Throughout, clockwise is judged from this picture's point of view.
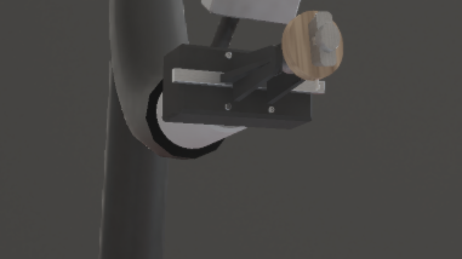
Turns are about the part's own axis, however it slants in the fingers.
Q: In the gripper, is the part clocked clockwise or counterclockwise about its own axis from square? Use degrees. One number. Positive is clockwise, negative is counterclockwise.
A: -5.2

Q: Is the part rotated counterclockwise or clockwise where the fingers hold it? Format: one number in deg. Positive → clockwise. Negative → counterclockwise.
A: -5.2
